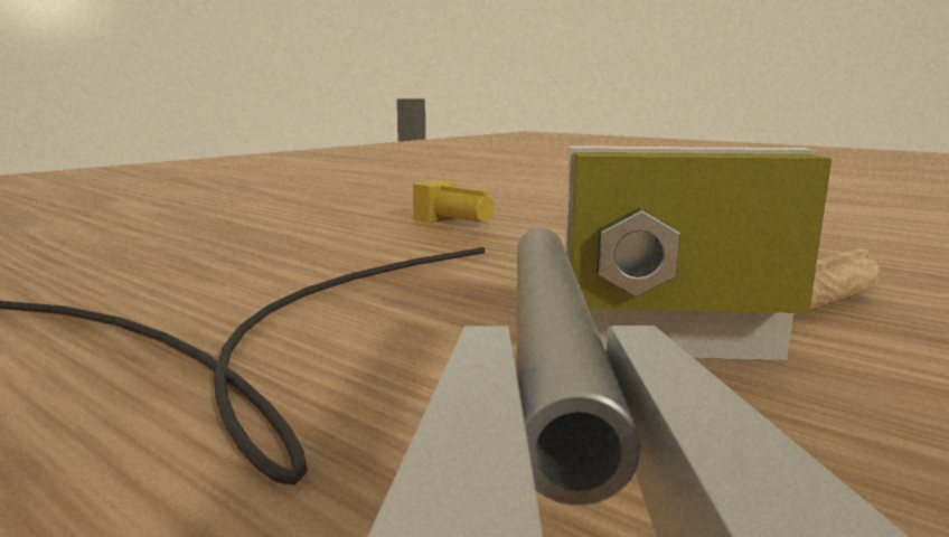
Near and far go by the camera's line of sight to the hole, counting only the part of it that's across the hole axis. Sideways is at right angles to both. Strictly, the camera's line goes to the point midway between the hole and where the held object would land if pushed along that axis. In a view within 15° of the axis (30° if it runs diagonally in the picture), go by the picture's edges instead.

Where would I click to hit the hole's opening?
(639, 254)
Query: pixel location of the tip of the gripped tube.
(540, 250)
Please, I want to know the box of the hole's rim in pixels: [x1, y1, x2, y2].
[615, 231, 663, 277]
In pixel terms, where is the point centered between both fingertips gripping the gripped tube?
(556, 351)
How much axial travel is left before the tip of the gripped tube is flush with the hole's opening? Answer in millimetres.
0.6 mm
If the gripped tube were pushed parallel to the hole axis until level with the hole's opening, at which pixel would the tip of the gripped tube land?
(540, 250)
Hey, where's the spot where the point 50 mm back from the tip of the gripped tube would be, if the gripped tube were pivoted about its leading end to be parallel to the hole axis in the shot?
(547, 304)
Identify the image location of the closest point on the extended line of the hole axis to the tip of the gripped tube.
(639, 255)
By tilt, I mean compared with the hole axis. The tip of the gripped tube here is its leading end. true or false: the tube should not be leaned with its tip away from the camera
true
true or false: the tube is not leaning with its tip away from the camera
false
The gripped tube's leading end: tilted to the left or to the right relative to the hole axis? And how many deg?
Left, 1 degree
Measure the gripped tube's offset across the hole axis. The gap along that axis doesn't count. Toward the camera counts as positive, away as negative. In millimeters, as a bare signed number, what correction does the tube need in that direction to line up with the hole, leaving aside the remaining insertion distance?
-13.2
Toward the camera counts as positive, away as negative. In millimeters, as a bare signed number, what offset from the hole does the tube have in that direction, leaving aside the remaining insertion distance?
13.2
